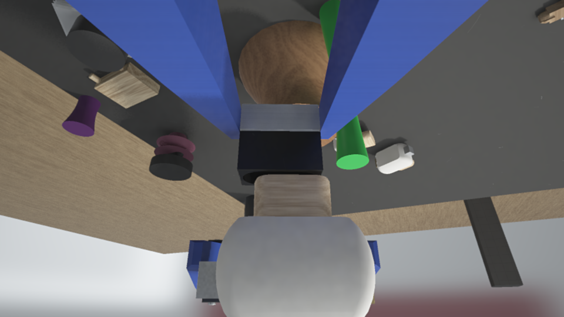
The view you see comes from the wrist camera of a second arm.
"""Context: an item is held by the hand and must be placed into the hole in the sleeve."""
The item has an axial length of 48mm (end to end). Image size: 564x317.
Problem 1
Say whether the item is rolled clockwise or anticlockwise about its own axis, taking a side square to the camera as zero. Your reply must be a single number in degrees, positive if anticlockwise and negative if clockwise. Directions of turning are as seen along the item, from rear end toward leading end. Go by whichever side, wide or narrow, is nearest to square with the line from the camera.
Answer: -4
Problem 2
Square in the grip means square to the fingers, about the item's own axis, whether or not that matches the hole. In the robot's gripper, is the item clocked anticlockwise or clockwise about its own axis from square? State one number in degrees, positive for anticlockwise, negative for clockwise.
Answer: 0
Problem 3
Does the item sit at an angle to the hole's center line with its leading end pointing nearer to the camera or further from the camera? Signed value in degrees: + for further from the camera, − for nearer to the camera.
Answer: -4
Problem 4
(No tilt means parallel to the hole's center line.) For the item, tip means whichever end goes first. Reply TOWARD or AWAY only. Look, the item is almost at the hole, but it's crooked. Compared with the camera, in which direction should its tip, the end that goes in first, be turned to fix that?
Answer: AWAY
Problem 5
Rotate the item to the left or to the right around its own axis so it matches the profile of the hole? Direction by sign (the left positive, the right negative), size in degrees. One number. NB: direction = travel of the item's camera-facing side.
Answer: 0
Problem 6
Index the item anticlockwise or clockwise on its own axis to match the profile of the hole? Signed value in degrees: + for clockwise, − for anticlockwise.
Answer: 0
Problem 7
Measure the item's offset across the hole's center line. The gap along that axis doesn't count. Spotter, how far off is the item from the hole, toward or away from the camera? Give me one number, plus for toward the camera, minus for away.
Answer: +4 mm
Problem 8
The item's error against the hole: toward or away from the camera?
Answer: Toward
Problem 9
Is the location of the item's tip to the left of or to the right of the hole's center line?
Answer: Right
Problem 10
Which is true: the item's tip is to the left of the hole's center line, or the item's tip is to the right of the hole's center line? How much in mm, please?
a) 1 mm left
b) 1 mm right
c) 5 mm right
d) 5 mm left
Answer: c
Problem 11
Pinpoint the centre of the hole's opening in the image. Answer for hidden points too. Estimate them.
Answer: (279, 178)
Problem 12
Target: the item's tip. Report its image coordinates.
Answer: (292, 179)
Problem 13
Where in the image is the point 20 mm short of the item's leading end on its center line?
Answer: (292, 232)
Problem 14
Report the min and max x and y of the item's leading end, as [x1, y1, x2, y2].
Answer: [257, 174, 327, 184]
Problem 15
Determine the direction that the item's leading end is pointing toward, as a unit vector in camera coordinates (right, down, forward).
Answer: [0.00, -0.93, 0.37]
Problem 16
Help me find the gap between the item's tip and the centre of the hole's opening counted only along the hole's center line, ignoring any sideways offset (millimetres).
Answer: 2
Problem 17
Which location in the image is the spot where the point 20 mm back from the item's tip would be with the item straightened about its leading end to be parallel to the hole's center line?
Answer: (293, 231)
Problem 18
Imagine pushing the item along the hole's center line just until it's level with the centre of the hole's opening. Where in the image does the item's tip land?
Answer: (292, 174)
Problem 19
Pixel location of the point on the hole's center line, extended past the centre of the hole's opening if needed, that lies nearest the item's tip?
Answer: (279, 183)
